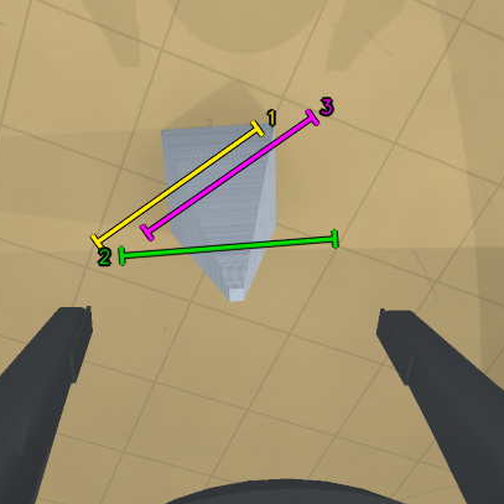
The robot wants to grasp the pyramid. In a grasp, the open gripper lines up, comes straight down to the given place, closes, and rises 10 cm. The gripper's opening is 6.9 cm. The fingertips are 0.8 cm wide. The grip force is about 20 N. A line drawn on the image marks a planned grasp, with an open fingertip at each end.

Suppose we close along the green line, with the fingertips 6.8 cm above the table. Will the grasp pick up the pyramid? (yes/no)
yes
